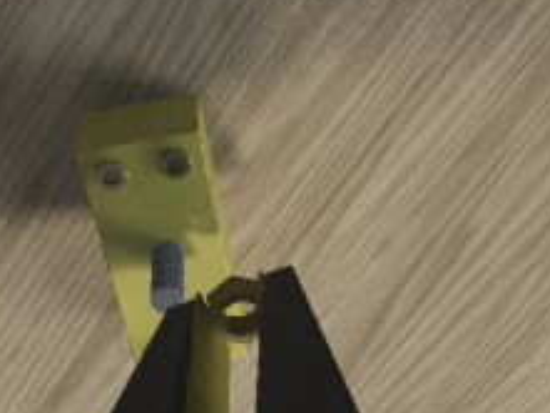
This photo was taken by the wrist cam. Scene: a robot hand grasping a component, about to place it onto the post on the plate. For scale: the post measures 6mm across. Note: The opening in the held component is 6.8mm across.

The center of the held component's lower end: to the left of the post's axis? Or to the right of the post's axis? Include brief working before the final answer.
Leading end at (238, 299), post at (166, 301)
Gap along the axis ≈ 7.4 mm
Pushed straight on, it lands at (235, 275)
Its miss has a component of 69.8 px to the right
Scale that way ≈ 5.74 px/mm
Offset = 69.8 / 5.74 = 12.2 mm
Final answer: right
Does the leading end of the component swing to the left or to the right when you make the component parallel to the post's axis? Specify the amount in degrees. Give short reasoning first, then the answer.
Leading end at (238, 299)
10 mm back along its center line: (245, 339)
If it were straight, that would be at (241, 336)
The difference has a component of 3.9 px to the right
At about 6.41 px/mm, that's 3.9 / 6.41 = 0.6 mm
Its back end leans asin(0.6 / 10) = 3° that way, so its leading end points to the left
Final answer: right, 3 deg
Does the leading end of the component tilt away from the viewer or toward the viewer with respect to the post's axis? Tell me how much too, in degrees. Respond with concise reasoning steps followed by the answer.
If it were straight, the component would be seen about 34° from end-on
It's seen about 38° from end-on
Its back end leans 38 - 34 = 4° away from the viewer, so its leading end points toward the viewer
Final answer: toward, 4 deg
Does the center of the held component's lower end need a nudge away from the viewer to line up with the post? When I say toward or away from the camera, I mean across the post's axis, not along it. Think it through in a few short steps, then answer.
Leading end at (238, 299), post at (166, 301)
Gap along the axis ≈ 7.4 mm
Pushed straight on, it lands at (235, 275)
Its miss has a component of 23.6 px toward the viewer
Scale that way ≈ 4.84 px/mm
Offset = 23.6 / 4.84 = 4.9 mm
Final answer: yes
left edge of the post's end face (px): (150, 301)
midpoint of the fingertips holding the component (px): (243, 311)
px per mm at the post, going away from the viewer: 4.8
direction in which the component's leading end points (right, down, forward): [-0.12, -0.48, 0.87]
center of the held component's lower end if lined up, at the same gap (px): (165, 326)
